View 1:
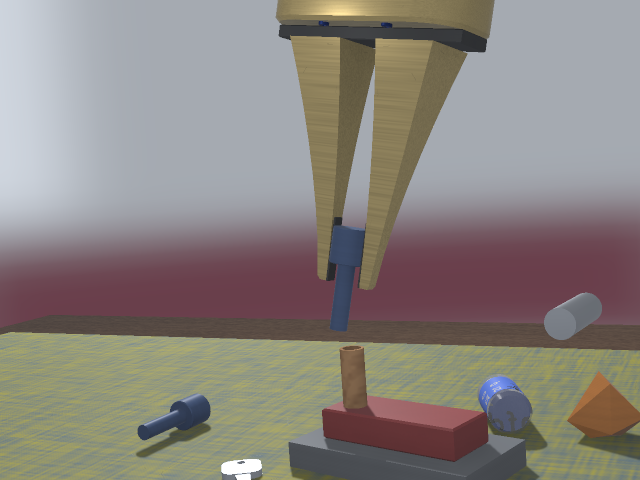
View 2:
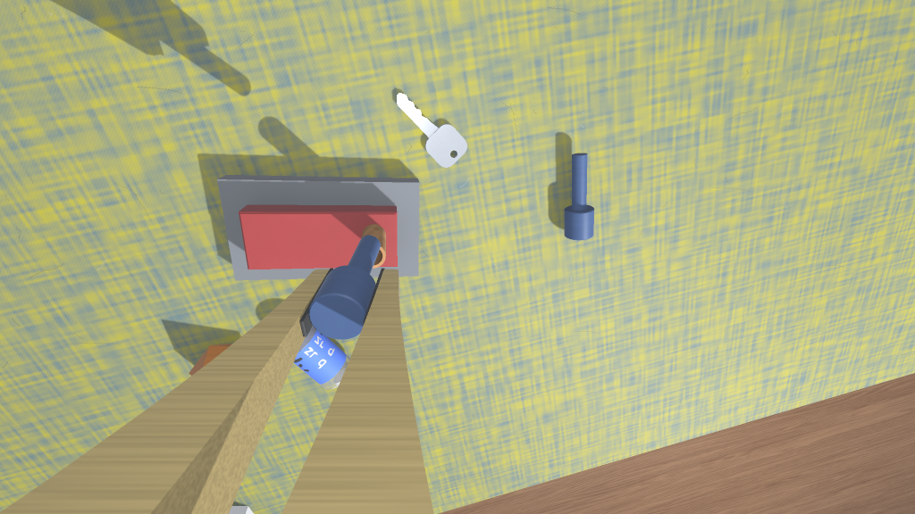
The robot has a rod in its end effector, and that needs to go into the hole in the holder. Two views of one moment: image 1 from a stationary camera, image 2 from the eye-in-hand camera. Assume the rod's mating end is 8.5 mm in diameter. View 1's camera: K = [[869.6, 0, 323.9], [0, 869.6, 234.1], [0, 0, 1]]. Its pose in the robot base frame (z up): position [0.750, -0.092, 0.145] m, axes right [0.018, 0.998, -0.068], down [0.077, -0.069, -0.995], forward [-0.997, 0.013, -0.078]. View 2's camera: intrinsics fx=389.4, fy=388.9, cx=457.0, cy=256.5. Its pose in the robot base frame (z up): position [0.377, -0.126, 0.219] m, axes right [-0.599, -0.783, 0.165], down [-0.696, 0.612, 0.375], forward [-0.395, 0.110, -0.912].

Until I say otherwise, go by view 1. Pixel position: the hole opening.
[351, 347]
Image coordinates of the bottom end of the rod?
[338, 329]
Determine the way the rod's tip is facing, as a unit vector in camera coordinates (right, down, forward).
[-0.13, 0.99, 0.09]
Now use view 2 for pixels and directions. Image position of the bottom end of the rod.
[370, 244]
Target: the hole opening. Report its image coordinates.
[372, 256]
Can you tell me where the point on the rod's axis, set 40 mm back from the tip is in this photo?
[345, 300]
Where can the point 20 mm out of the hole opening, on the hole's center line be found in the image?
[370, 275]
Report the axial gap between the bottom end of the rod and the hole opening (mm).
11.1 mm
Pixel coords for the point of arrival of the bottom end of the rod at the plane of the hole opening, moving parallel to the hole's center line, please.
[371, 235]
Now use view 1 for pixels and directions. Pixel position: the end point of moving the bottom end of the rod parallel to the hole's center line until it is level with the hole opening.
[339, 352]
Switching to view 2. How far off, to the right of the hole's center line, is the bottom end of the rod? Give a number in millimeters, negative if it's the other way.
-1.3
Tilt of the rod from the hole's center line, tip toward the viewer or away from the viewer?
toward
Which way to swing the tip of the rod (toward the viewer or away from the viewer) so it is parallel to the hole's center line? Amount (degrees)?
away, 7.6°
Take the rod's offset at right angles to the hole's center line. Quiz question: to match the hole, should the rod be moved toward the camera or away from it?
Away from it
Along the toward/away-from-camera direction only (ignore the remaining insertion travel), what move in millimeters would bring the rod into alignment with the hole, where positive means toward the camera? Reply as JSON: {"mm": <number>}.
{"mm": -9.4}
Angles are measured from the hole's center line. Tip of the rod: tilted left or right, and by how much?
Right by 8.3°
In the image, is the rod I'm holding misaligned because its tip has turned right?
Yes
